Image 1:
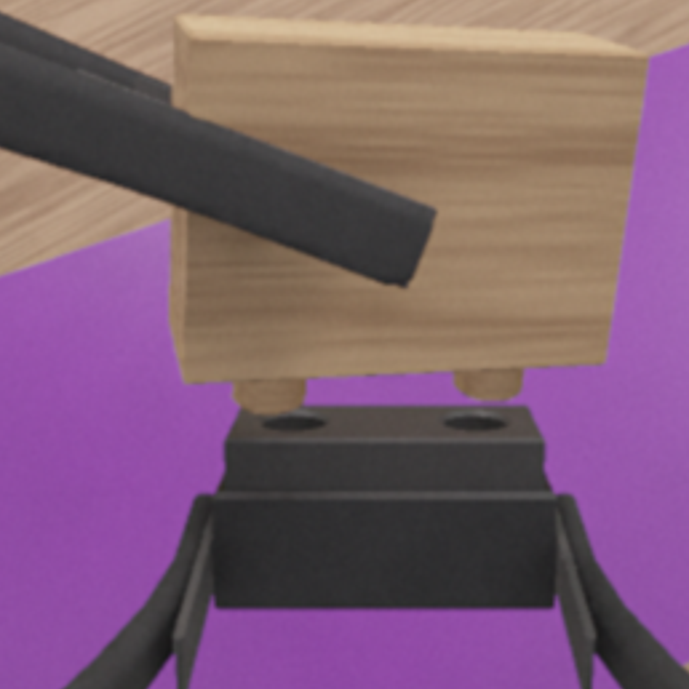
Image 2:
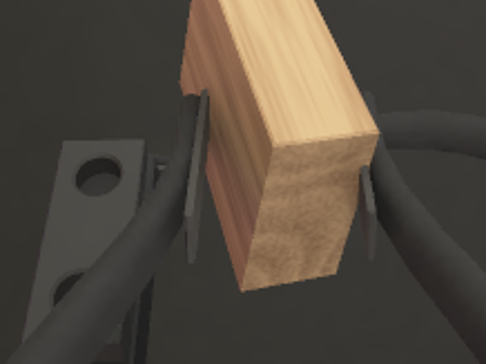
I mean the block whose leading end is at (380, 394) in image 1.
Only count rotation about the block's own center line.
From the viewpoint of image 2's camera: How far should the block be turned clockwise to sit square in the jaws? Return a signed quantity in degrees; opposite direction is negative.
16

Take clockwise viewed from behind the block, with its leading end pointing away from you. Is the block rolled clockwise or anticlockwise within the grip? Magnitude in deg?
16° anticlockwise

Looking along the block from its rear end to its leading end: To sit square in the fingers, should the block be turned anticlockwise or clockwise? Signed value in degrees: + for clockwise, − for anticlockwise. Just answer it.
16

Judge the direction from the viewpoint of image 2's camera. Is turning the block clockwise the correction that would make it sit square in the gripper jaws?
Yes
